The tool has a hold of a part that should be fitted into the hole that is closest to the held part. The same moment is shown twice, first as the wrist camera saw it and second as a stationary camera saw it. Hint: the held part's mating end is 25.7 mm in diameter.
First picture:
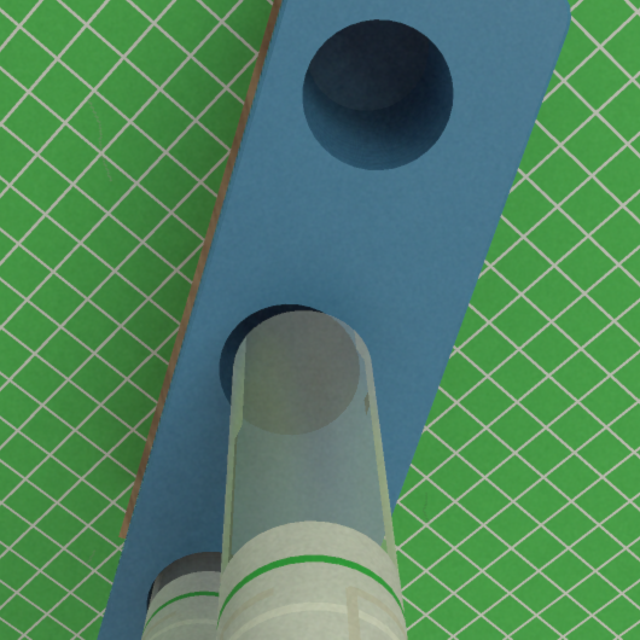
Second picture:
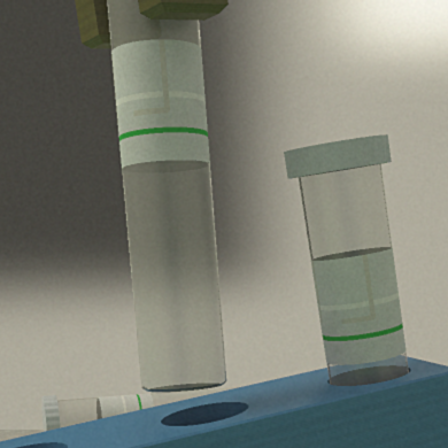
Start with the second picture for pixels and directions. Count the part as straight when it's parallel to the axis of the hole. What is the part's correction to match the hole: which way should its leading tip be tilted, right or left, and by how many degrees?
Right, 6 degrees

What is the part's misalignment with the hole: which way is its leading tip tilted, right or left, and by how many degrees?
Left, 6 degrees

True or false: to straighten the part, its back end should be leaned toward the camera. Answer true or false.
true

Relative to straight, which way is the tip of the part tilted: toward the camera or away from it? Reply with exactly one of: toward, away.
toward

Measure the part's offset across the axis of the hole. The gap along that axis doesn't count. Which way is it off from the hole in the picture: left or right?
Left
